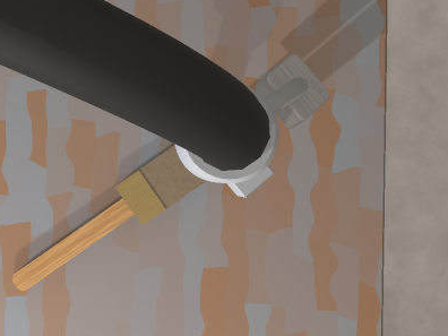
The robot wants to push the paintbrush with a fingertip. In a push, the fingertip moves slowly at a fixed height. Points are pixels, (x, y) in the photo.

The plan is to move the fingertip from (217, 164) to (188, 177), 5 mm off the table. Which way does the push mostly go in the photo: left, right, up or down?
left

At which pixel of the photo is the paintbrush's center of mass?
(122, 210)

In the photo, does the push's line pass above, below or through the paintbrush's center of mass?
Through it

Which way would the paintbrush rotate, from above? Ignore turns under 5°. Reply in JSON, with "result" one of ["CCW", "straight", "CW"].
{"result": "straight"}
